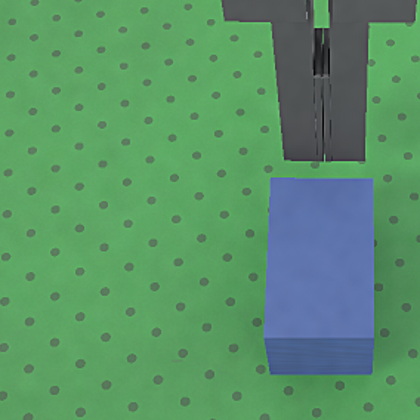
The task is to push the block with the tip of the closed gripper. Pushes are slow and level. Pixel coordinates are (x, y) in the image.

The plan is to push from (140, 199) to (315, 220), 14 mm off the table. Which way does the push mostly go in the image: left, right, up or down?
right

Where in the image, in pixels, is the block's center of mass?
(321, 277)

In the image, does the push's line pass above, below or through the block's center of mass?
Above it

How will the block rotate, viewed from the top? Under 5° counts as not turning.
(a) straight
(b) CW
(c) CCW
b
